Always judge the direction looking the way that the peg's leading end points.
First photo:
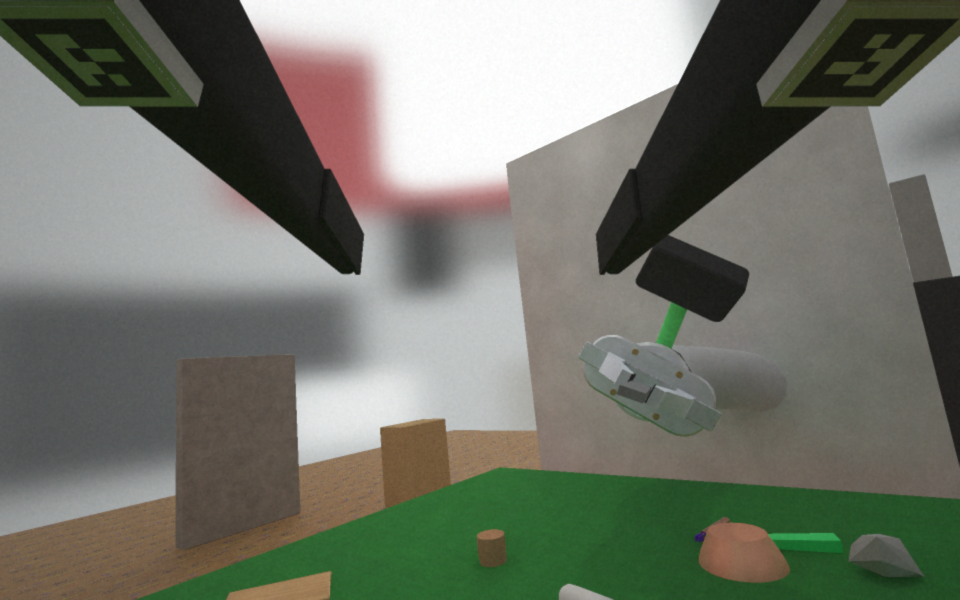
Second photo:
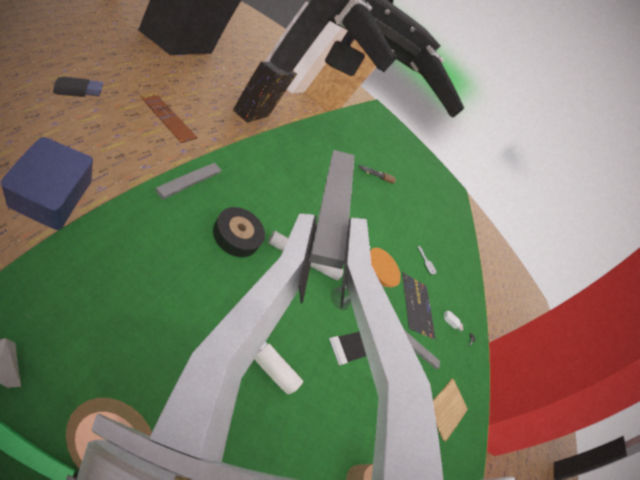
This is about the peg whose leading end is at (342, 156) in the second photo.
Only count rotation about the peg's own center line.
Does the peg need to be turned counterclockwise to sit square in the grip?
Yes
